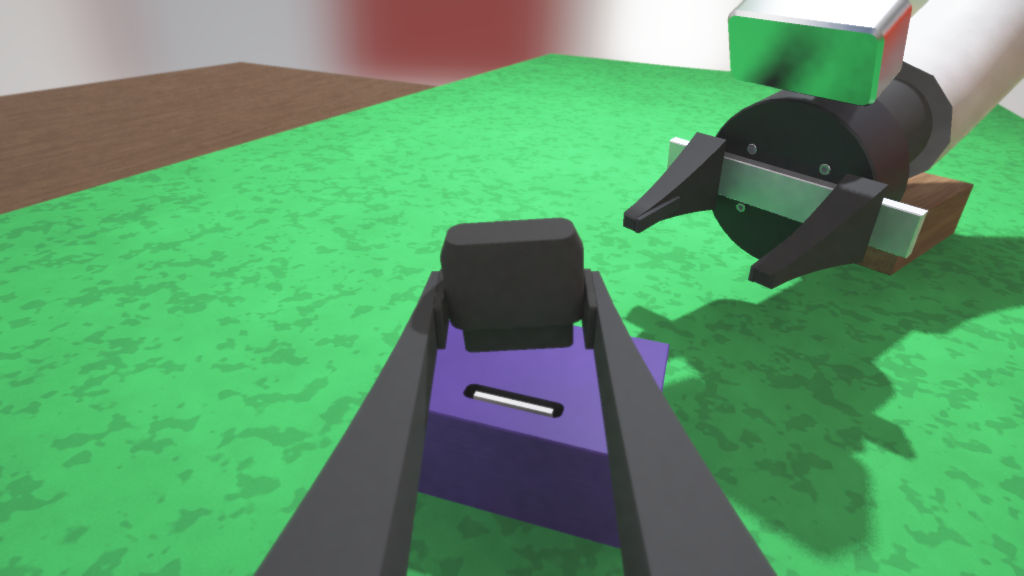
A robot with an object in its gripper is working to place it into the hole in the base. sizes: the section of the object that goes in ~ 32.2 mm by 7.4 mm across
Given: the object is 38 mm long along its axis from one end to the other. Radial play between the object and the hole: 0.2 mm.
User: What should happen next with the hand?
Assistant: Tilt the object's back end 6 degrees right and 8 degrees away from the camera, pivoting on its lower end. Twist it 17 degrees clockwise, as seen from its back end. Shift the object 0.8 mm left and 1.5 mm away from the camera. Then slide it straight in.
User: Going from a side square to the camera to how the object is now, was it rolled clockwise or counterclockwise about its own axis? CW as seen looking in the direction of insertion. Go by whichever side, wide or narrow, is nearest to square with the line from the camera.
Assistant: Clockwise
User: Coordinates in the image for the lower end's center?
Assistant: (519, 342)
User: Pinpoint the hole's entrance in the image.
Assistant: (513, 400)
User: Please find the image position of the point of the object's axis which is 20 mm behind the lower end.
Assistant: (514, 287)
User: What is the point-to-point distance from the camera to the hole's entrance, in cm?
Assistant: 19.7 cm
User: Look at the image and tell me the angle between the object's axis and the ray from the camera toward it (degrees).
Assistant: 49 degrees
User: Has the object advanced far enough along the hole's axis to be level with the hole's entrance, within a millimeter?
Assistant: No
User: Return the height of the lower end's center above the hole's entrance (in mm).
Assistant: 22.7 mm
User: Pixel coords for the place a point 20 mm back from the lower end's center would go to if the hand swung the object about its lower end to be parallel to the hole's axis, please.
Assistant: (522, 282)
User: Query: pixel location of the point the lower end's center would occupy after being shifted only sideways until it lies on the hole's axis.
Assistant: (516, 339)
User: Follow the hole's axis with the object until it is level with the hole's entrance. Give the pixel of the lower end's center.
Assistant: (515, 403)
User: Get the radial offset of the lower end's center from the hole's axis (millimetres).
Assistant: 1.7 mm
